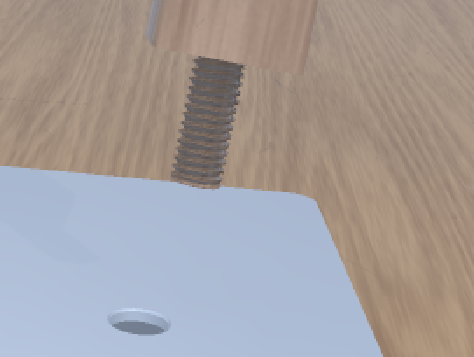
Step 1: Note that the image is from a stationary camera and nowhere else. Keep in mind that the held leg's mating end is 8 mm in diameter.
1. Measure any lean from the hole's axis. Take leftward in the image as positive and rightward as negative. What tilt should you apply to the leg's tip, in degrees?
-4.5°
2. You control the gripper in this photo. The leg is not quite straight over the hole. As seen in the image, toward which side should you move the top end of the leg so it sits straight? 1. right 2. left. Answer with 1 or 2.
2
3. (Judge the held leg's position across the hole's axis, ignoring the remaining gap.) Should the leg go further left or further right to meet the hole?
left
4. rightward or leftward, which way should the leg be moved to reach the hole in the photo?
leftward
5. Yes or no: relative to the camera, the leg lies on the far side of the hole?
Yes
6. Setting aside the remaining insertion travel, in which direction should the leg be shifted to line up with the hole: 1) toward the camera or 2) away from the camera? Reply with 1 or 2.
1
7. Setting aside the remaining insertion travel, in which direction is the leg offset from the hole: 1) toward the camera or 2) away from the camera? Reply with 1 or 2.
2
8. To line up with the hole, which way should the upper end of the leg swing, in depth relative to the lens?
Toward the lens
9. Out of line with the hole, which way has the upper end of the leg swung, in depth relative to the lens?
Away from the lens
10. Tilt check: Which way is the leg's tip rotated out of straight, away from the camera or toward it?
The tip is rotated 7.3° toward the camera.
